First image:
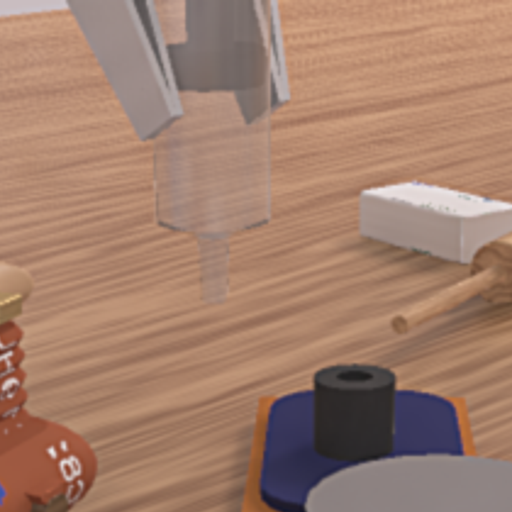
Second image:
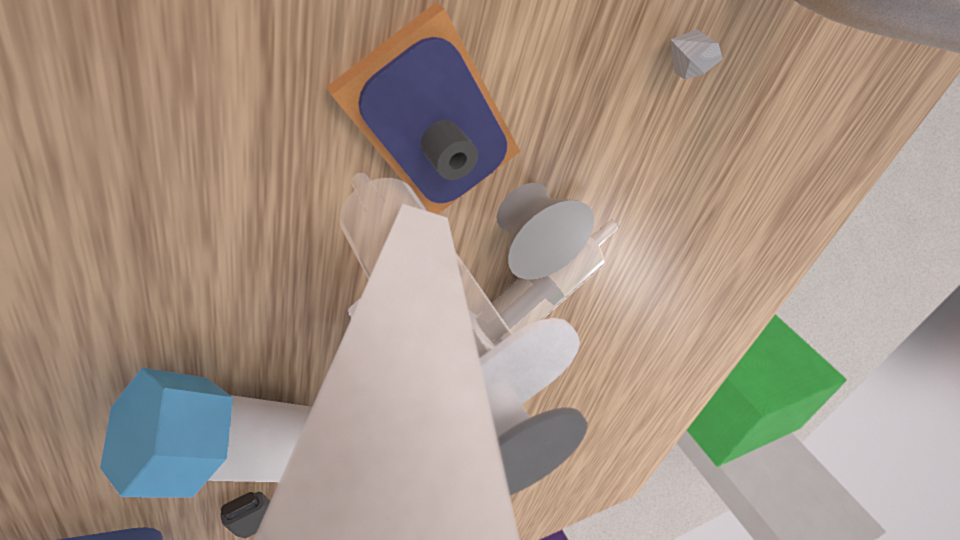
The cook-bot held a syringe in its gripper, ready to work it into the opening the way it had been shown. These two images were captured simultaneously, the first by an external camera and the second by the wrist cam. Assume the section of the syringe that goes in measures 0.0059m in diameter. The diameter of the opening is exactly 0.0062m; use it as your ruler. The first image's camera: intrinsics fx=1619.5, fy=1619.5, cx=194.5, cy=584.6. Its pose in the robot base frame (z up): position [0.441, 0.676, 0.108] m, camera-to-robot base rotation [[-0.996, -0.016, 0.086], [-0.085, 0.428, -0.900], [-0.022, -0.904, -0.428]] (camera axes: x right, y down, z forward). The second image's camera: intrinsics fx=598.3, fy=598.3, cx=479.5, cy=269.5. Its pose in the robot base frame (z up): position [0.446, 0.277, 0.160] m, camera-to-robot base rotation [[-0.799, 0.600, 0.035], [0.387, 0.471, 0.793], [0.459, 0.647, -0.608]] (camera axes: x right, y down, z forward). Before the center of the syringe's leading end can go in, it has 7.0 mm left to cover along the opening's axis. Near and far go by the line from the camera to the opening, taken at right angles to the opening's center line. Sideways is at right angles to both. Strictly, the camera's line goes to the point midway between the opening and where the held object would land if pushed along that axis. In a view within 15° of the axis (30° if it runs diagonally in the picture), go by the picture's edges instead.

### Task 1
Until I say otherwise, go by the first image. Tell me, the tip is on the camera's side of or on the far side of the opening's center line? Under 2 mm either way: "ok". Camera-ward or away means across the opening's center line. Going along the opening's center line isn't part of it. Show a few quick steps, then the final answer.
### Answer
The first image: tip at (214, 300), opening at (354, 376)
The second image: tip at (359, 180), opening at (458, 160)
Let g be the gap along the axis, d the offset away from the first image's camera, and s the offset to the right in the first image
s ≈ -25.1 mm
In the first image it looks 13.7 mm out along the axis: 0.95 g + 0.31 d + 0.01 s = 13.7
In the second image it looks -13.3 mm out along the axis: 0.68 g - 0.73 d + 0.02 s = -13.3
Solving: g = 6.9 mm, d = 23.9 mm
=> Far side
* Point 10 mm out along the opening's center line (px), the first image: (356, 319)
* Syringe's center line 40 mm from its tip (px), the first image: (210, 75)
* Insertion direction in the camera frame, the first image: [0.02, 0.90, 0.43]
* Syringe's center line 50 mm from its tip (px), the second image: (434, 303)
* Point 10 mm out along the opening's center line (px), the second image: (472, 178)
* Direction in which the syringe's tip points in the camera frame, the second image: [-0.46, -0.65, 0.61]
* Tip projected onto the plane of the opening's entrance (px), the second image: (351, 166)
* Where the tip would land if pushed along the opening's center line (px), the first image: (214, 337)
